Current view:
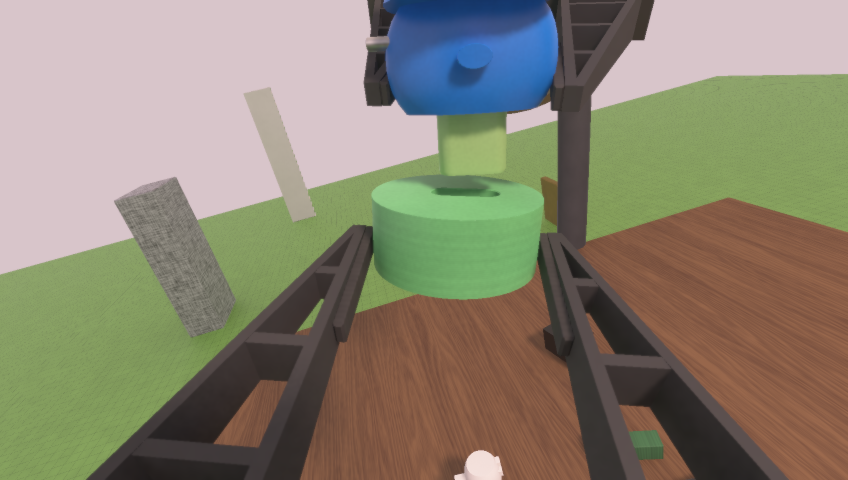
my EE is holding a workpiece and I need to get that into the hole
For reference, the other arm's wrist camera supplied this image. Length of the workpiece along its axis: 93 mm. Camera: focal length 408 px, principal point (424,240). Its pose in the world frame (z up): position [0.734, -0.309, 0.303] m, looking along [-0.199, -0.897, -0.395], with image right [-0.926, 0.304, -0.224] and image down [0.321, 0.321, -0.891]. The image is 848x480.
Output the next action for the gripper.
Swing the workpiece's rear end 4° right, pivoting on its tip. Roll it 3° clockwise, as seen from its rear end. Shift the workpiece 1.4 mm left and 1.3 mm towards the camera. Then guide it straight in.
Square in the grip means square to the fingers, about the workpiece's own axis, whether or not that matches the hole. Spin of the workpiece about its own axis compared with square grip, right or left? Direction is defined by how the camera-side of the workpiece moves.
right
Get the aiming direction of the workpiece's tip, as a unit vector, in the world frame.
[0.17, -0.03, -0.99]
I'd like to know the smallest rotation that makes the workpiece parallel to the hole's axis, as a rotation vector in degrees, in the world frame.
[-1, -4, 0]
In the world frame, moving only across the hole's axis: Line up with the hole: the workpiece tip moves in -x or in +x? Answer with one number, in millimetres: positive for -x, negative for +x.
-1.8
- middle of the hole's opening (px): (465,192)
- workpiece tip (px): (472,171)
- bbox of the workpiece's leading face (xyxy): [441, 168, 504, 175]
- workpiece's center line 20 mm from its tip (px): (471,83)
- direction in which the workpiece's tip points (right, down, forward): [0.06, 0.92, 0.38]
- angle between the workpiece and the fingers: 74°
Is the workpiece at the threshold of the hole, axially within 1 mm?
no
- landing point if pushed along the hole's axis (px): (471,191)
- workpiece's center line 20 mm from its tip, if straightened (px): (477,82)
